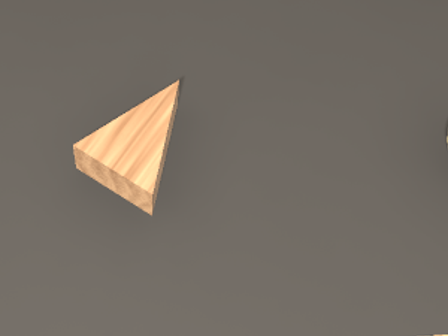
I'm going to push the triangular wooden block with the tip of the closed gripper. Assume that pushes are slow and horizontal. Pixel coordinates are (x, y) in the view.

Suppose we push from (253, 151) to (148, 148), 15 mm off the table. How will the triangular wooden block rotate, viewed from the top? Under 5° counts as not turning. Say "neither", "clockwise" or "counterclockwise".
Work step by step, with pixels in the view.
In the view, it goes mostly left.
The center of mass is at (135, 150).
The push's line passes through the center of mass.
Pushing left, through the center of mass, slides it with almost no turn.
Answer: neither
